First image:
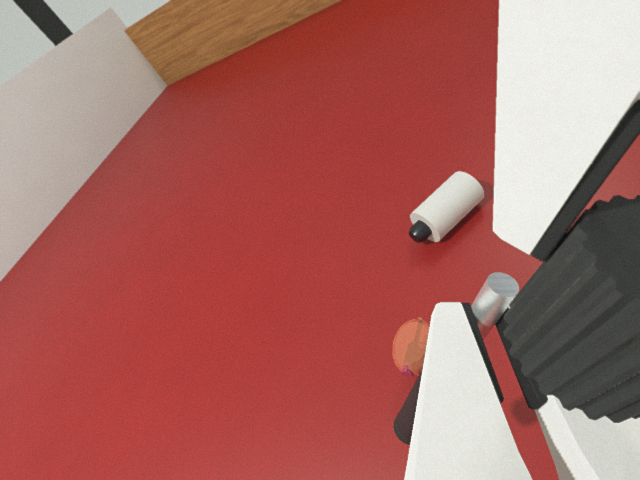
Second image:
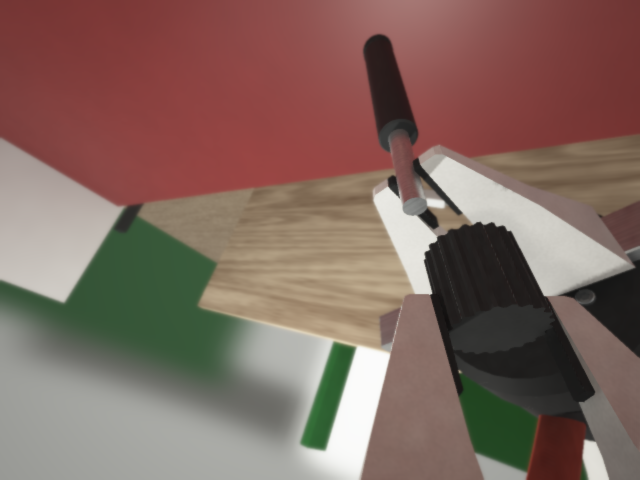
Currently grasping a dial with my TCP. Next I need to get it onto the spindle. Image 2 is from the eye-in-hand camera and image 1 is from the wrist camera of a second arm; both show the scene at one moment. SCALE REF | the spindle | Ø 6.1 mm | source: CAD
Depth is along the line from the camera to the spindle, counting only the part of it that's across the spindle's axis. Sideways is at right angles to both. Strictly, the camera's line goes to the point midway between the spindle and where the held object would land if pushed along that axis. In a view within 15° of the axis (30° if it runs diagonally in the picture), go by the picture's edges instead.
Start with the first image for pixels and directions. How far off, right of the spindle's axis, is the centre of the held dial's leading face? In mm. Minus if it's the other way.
14.6
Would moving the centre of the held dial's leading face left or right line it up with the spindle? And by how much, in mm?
14.6 mm left
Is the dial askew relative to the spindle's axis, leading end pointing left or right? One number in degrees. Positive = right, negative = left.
-2
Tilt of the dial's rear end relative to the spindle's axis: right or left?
right
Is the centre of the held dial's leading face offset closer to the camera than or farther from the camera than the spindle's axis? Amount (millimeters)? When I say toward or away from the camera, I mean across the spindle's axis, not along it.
8.5 mm closer
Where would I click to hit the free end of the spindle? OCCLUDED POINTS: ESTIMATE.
(503, 284)
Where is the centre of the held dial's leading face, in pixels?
(576, 346)
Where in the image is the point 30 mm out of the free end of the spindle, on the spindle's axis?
(586, 156)
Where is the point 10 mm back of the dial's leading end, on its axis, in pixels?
(618, 314)
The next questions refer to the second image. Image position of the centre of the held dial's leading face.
(468, 252)
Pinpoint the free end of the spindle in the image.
(414, 206)
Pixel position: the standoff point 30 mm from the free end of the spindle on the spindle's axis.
(440, 316)
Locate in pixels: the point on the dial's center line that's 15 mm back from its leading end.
(487, 304)
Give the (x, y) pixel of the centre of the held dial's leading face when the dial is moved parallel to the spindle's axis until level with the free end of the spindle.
(461, 233)
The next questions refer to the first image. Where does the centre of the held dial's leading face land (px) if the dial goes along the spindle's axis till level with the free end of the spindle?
(556, 364)
